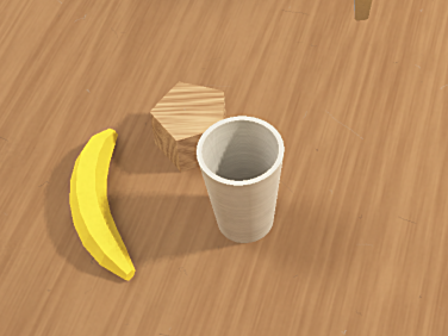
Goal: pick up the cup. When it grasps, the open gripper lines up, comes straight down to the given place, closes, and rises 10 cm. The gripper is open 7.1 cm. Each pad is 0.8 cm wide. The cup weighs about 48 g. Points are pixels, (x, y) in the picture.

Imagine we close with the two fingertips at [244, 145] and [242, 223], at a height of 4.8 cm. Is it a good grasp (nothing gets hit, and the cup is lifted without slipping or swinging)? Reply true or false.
true
